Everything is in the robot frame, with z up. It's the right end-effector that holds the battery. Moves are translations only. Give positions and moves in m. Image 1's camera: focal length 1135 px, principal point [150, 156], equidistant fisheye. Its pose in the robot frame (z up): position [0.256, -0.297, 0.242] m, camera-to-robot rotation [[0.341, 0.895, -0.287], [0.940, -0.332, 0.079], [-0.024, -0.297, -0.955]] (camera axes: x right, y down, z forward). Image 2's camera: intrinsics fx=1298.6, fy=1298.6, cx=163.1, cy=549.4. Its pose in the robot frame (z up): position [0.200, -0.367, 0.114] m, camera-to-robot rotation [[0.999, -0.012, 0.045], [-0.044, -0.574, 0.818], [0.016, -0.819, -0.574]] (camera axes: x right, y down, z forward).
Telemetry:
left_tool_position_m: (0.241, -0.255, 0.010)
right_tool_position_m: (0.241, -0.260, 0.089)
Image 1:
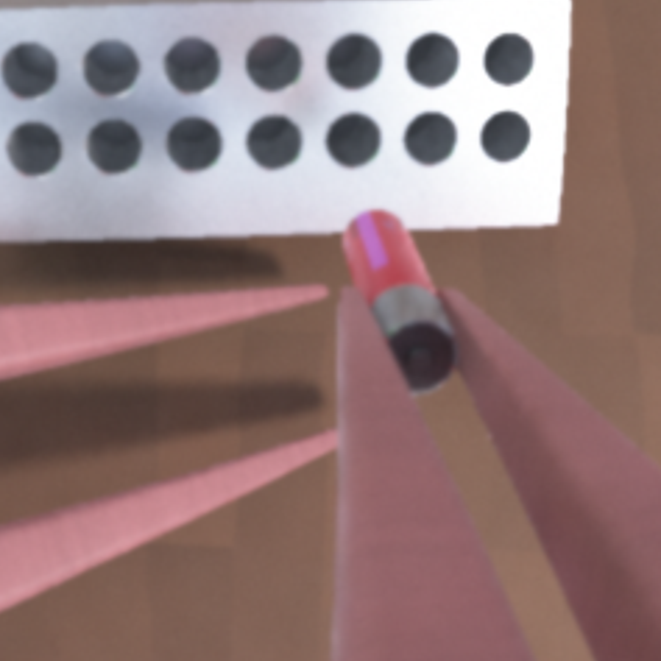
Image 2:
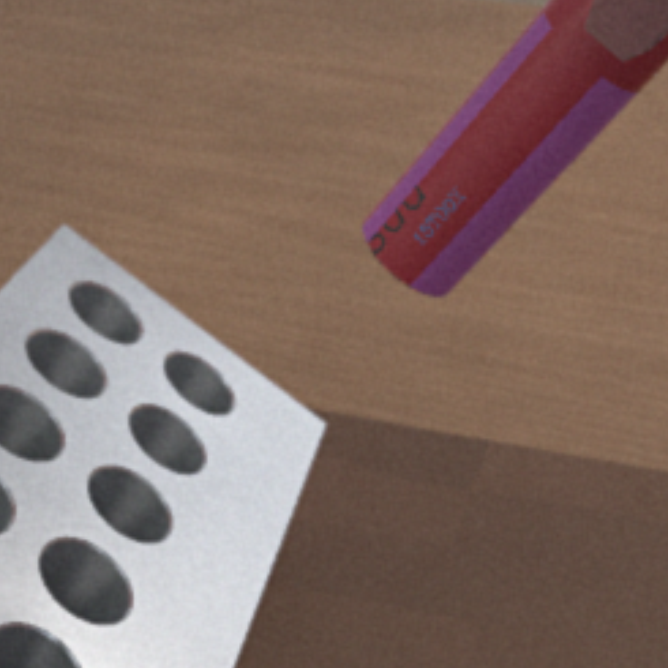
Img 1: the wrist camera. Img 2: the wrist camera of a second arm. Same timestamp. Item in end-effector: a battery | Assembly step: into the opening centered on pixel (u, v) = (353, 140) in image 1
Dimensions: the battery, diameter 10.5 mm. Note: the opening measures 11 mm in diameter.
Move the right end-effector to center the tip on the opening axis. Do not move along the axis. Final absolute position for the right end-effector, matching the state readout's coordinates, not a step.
(0.239, -0.255, 0.091)
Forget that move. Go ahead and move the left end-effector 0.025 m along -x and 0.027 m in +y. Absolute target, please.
(0.216, -0.228, 0.010)
